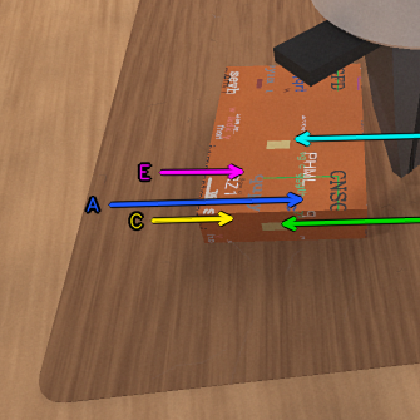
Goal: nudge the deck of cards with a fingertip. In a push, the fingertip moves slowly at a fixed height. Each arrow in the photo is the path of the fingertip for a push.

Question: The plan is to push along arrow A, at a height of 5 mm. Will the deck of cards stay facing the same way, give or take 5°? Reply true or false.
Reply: false
